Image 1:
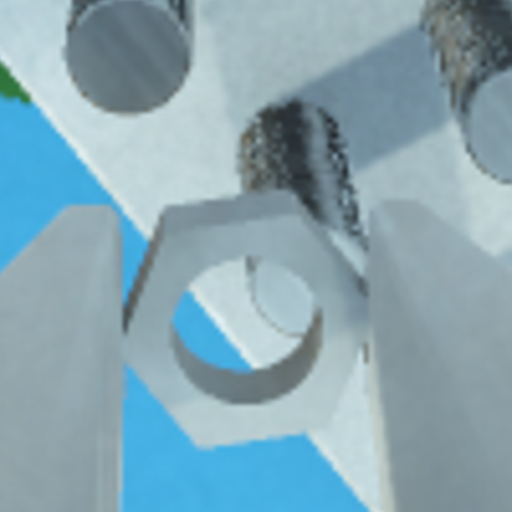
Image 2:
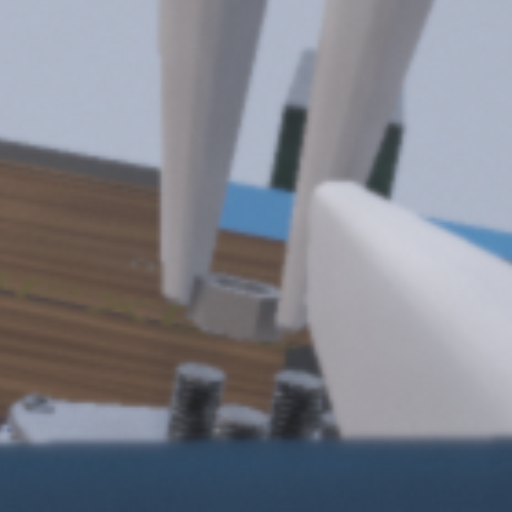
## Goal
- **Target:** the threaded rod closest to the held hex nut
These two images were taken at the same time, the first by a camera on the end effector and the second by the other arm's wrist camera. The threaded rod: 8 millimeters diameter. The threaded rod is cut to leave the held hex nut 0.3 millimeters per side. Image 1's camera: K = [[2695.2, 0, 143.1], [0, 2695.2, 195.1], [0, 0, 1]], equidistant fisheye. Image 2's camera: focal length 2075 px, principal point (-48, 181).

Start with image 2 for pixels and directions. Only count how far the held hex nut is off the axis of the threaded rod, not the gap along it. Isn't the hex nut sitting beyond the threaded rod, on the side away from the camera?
Yes
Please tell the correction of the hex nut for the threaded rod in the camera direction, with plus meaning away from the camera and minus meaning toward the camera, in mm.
-4.2 mm
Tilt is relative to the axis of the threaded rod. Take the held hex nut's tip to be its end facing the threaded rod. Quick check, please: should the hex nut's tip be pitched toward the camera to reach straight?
No
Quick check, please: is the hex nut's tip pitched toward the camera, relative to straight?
Yes
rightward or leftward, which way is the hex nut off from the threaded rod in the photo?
leftward
